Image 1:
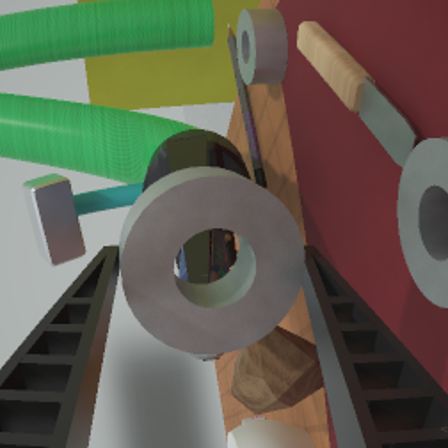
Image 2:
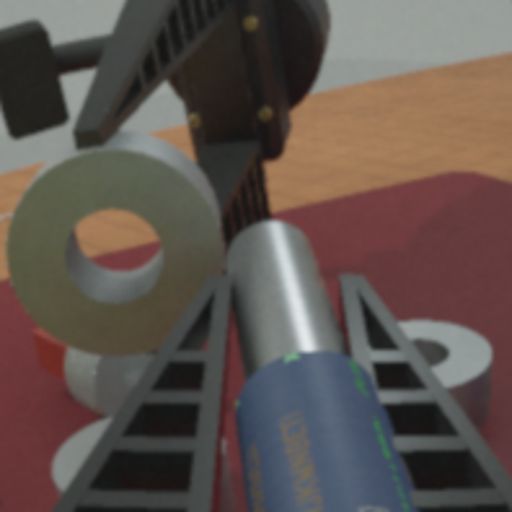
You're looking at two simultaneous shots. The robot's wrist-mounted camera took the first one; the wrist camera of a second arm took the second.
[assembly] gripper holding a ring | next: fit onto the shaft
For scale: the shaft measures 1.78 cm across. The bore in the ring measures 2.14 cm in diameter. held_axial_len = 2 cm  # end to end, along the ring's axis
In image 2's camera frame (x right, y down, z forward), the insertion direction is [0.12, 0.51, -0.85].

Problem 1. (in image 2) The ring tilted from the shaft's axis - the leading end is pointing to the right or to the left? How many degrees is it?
Left, 1.3°
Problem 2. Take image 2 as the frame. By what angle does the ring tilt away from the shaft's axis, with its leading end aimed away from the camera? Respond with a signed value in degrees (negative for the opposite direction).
-9.0
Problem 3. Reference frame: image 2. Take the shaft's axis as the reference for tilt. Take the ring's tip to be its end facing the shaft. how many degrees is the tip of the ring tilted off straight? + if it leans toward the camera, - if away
+9.0°
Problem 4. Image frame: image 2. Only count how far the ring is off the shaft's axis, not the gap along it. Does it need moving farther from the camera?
No.
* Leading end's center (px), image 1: [202, 249]
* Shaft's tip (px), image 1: [206, 338]
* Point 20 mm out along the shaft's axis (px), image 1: [207, 365]
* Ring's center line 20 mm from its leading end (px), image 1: [215, 269]
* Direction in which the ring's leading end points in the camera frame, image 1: [-0.17, -0.27, 0.95]
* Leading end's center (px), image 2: [113, 257]
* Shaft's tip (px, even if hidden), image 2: [268, 256]
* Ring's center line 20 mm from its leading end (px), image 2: [120, 229]
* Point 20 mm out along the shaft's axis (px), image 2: [258, 214]
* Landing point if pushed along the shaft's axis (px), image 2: [111, 281]
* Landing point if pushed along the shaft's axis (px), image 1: [202, 240]
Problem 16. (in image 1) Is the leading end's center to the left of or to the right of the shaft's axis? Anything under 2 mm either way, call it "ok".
ok
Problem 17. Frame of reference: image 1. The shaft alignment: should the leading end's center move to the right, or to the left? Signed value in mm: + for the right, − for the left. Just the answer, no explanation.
+0.4
